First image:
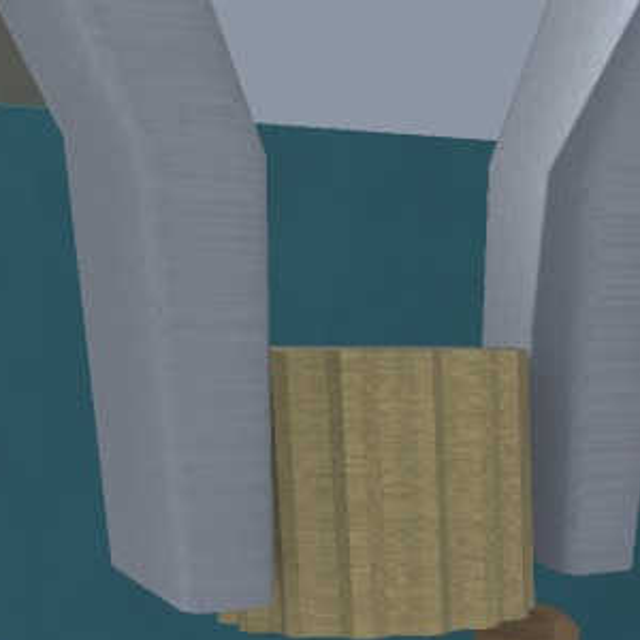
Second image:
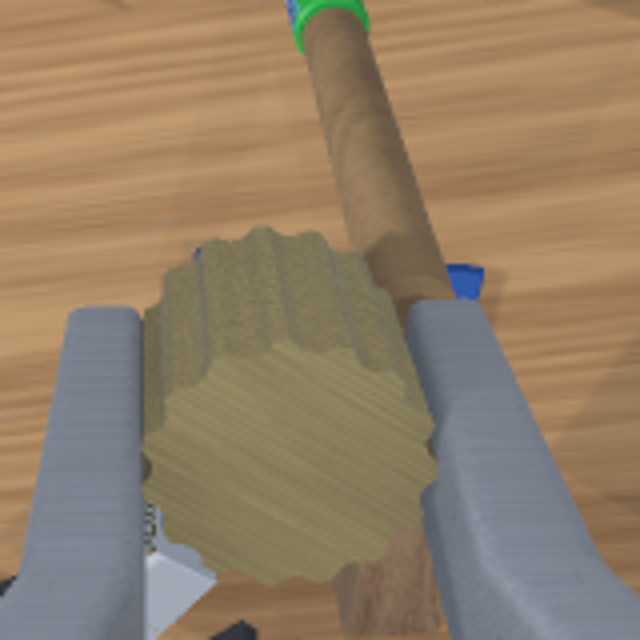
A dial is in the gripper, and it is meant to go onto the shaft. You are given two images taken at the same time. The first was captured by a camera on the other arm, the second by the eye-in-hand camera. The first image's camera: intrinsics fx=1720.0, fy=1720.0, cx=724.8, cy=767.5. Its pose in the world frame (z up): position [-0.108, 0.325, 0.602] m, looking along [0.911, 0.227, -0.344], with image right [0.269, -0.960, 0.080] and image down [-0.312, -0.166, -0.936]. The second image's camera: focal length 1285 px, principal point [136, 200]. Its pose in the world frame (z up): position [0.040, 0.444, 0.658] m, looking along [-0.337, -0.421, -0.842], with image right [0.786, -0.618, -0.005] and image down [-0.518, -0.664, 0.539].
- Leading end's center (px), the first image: [378, 611]
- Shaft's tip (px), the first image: [527, 612]
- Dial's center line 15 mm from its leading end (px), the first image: [368, 403]
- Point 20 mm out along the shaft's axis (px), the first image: [538, 353]
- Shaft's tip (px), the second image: [415, 320]
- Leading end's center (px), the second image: [268, 339]
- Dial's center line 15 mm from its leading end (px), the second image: [284, 440]
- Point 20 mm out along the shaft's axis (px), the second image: [461, 481]
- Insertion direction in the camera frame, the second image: [0.01, -0.54, 0.84]
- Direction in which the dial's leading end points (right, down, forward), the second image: [0.01, -0.43, 0.90]
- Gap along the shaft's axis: 2 mm
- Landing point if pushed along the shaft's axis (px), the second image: [266, 328]
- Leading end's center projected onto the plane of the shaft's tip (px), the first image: [378, 632]
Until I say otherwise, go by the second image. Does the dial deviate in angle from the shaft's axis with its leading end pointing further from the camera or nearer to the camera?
Further
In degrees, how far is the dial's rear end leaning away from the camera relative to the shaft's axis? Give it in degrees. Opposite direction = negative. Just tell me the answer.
-7
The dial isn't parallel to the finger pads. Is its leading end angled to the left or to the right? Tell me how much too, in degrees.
0 deg
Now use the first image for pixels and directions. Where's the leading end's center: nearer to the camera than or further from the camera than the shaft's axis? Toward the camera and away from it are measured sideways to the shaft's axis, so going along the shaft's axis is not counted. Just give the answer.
Nearer
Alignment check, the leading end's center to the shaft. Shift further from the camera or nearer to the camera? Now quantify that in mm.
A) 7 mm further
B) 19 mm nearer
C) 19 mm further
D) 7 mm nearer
A
